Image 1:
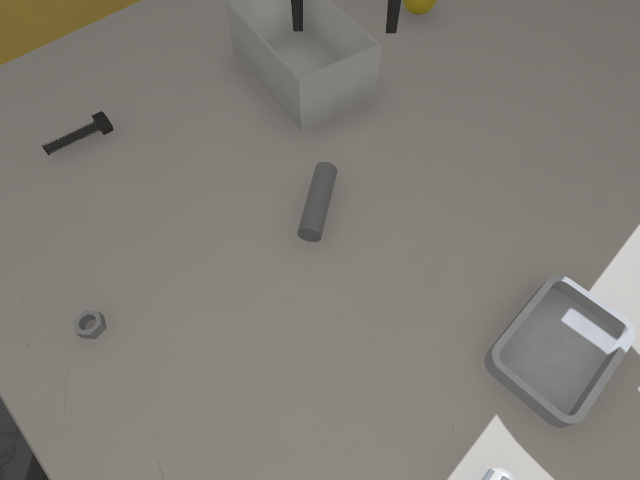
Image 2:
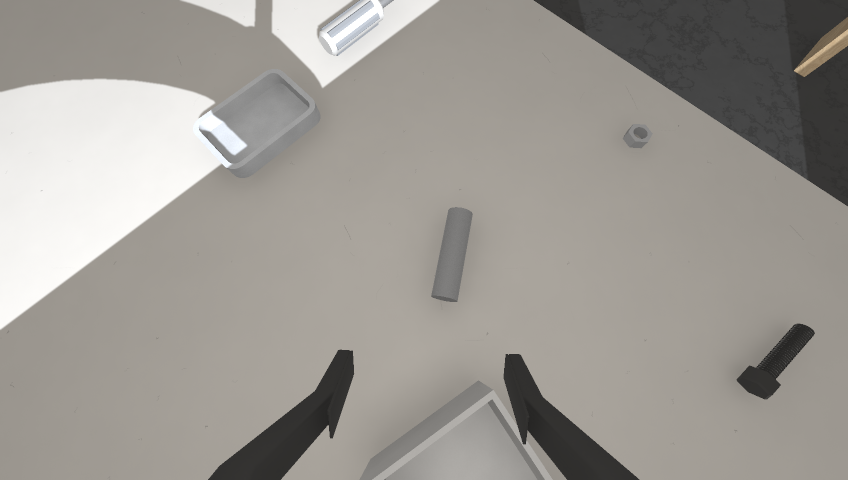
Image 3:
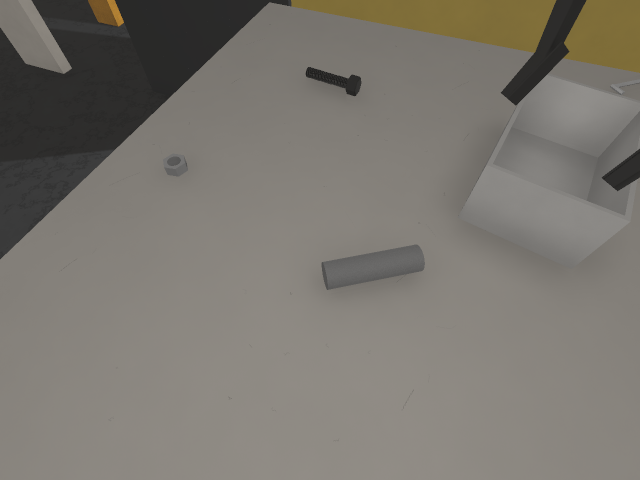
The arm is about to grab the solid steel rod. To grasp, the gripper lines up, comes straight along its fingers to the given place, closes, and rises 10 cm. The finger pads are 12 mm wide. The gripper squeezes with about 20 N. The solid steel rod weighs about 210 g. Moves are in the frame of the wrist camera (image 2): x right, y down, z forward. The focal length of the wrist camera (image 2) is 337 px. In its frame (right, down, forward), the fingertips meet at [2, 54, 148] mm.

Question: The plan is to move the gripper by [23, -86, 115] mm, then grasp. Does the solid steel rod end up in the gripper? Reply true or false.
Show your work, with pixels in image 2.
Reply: Open fingertips: [413, 199] and [498, 200]
Their height above the table: 39 mm
Way in: clear.
Between the pads: nothing. They close 25 mm to the side of it.
Answer: false

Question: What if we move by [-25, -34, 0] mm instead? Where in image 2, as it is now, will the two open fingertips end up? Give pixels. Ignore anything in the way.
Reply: [296, 285] and [446, 288]

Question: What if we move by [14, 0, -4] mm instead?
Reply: [384, 365] and [539, 369]
